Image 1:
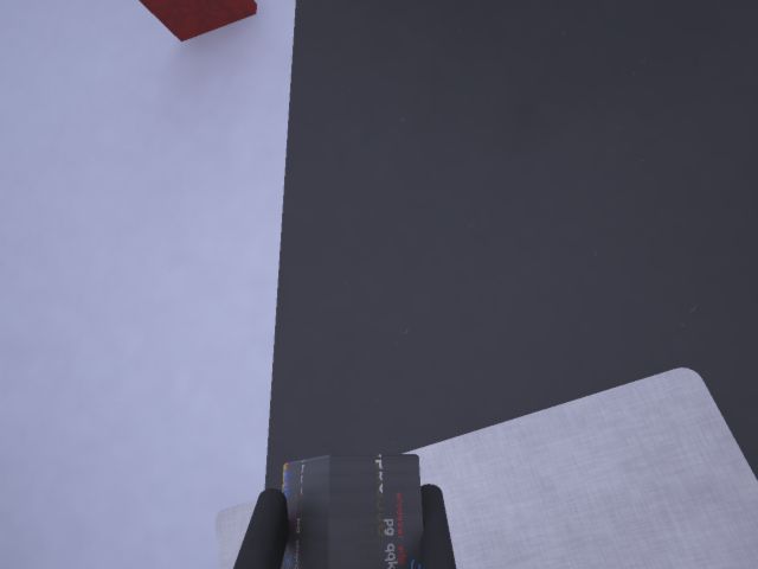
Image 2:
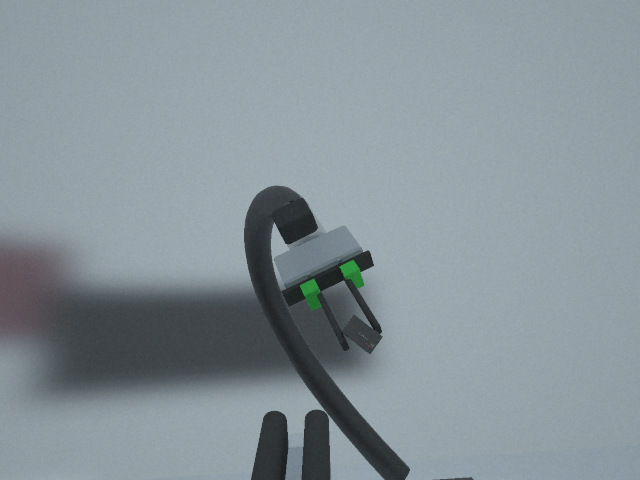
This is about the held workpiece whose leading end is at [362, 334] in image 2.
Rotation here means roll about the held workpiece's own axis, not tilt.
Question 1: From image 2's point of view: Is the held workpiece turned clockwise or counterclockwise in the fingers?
counterclockwise
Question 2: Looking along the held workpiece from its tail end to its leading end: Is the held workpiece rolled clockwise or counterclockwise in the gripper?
clockwise
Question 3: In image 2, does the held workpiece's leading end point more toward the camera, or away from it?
toward
